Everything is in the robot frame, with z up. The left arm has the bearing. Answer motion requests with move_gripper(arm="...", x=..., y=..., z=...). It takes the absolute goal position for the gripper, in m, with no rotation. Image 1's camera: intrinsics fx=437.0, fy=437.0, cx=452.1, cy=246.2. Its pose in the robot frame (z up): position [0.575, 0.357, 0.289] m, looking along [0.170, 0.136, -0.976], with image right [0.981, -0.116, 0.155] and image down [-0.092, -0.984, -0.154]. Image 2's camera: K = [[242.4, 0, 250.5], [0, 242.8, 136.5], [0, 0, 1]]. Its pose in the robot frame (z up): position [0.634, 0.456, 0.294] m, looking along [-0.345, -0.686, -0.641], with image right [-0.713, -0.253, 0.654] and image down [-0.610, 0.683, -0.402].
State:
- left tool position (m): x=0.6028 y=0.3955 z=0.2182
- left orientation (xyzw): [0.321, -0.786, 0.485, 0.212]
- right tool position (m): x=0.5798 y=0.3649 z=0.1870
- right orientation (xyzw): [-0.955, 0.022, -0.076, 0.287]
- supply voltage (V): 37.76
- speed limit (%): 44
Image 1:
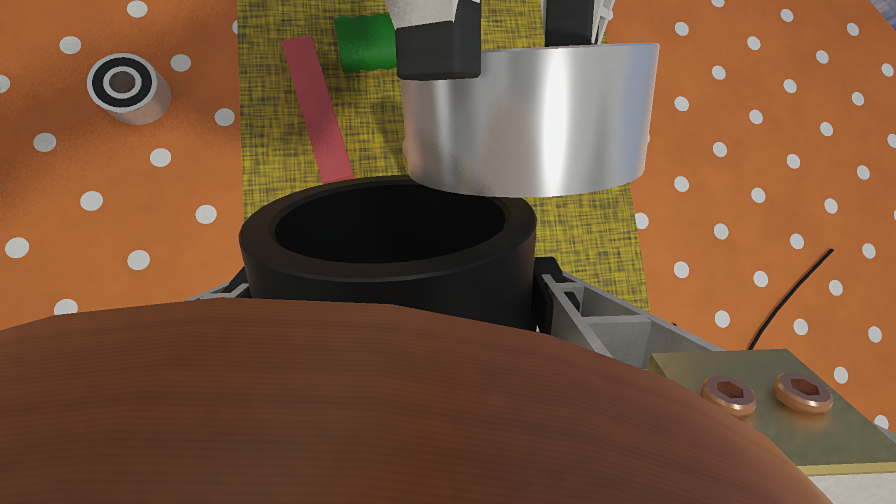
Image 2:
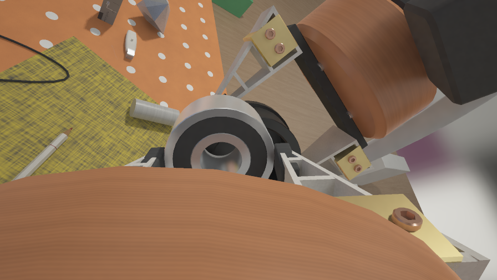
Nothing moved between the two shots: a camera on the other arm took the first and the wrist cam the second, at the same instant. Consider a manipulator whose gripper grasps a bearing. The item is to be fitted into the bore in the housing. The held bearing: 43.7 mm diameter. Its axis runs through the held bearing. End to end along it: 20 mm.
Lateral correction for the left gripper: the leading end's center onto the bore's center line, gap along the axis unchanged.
move_gripper(arm="left", x=0.5777, y=0.3968, z=0.2161)
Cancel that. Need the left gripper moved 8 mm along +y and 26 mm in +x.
move_gripper(arm="left", x=0.6288, y=0.4035, z=0.2182)
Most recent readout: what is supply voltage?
37.76 V
